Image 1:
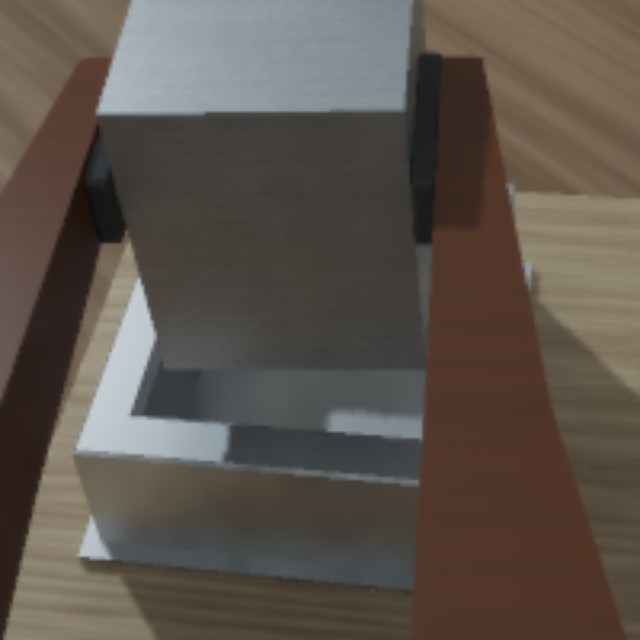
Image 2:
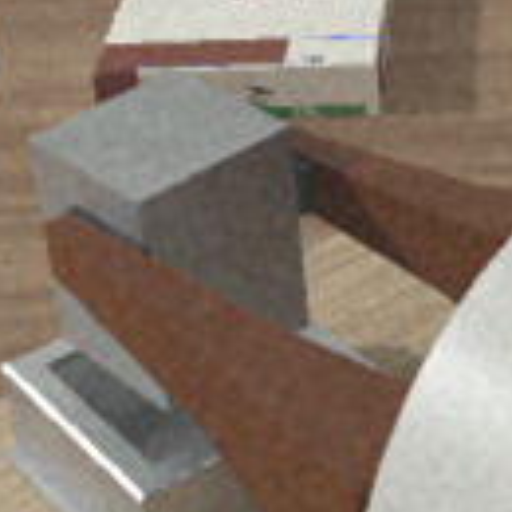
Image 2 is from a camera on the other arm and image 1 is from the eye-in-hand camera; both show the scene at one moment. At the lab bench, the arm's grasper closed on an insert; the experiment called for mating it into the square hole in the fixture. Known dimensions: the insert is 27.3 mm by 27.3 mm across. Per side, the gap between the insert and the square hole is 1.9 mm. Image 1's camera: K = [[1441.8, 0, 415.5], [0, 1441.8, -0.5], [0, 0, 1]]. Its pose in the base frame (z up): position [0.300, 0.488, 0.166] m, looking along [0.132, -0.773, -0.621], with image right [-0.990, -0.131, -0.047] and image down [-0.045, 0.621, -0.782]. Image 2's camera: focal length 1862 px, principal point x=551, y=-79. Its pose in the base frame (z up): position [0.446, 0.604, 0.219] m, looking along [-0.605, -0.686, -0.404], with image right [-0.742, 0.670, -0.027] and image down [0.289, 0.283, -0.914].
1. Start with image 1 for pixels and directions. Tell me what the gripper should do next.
Twist the insert 5° clockwise, as seen from its top. Then guide it straight in.
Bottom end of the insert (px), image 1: x=308, y=267
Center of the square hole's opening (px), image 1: x=311, y=305
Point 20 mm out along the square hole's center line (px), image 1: x=293, y=181
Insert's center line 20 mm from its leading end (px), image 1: x=287, y=136
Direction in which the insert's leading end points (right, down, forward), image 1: [0.06, 0.78, 0.62]
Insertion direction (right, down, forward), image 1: [0.05, 0.78, 0.62]
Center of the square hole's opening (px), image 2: x=190, y=366
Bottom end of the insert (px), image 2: x=186, y=331
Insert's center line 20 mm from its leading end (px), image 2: x=171, y=223
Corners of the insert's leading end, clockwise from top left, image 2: x=62, y=338, x=202, y=260, x=310, y=325, x=167, y=412
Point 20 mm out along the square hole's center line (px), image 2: x=176, y=259
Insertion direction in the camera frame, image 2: [0.03, 0.91, 0.40]
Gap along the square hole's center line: 6.4 mm
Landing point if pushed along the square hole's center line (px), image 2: x=190, y=365
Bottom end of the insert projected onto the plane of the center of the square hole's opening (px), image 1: x=313, y=304
